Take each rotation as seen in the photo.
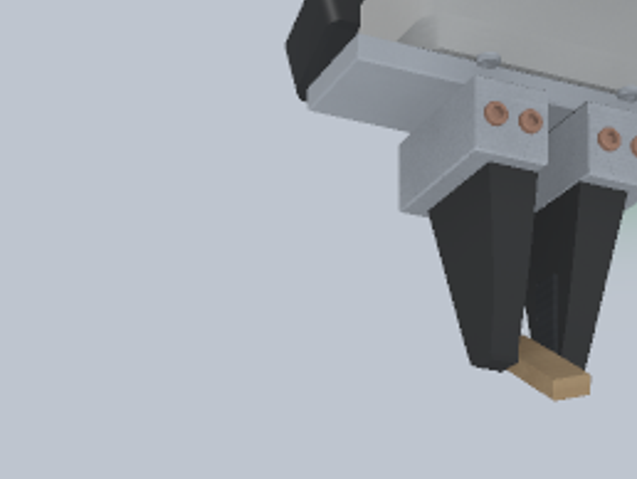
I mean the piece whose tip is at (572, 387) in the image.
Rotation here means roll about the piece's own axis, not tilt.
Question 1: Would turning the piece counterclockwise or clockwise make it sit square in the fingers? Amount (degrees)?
19 deg clockwise
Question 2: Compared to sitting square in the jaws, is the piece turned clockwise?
No
